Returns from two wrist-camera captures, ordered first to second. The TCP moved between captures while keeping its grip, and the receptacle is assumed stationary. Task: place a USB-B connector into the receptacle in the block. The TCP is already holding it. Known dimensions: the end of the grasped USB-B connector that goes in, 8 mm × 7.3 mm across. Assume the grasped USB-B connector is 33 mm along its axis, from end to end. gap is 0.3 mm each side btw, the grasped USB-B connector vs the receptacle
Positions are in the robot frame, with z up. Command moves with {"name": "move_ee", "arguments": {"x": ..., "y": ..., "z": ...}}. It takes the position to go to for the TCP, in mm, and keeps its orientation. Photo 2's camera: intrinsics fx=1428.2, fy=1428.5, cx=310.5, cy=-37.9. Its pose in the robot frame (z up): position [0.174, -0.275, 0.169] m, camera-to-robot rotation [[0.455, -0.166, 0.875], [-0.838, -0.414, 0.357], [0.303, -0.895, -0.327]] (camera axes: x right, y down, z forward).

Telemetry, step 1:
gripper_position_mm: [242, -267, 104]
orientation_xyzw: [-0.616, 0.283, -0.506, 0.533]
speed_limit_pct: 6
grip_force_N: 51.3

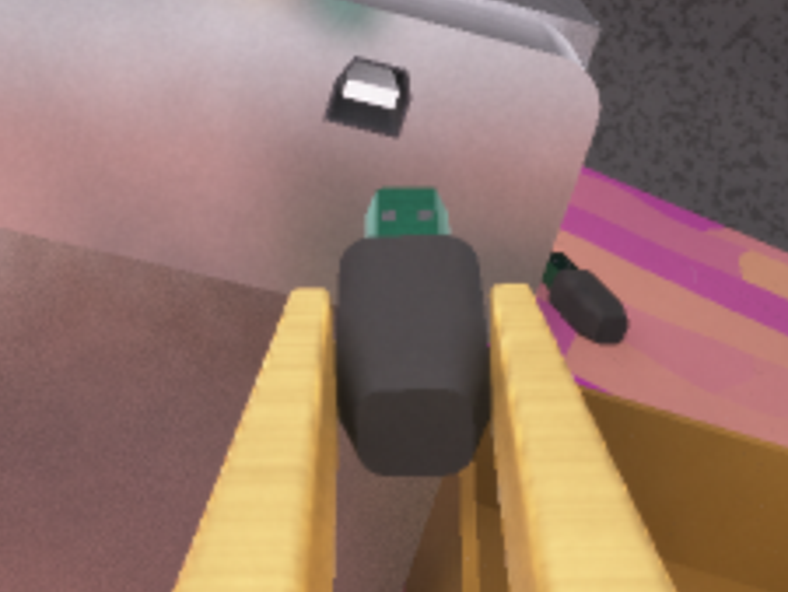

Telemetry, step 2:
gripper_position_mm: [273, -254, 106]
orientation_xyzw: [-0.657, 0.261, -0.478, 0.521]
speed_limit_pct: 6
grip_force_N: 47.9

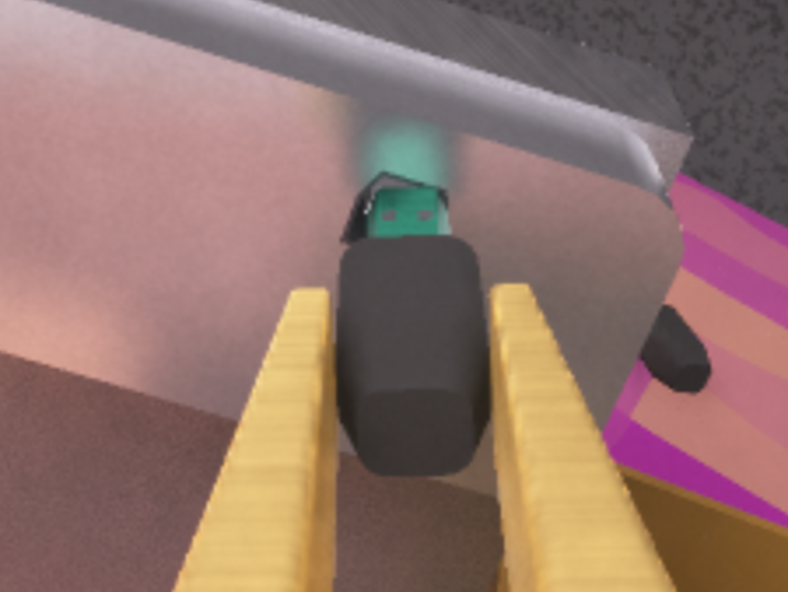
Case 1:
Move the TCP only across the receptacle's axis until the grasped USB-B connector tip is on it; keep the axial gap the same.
{"name": "move_ee", "arguments": {"x": 273, "y": -253, "z": 106}}
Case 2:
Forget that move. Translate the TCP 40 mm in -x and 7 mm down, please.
{"name": "move_ee", "arguments": {"x": 233, "y": -254, "z": 99}}
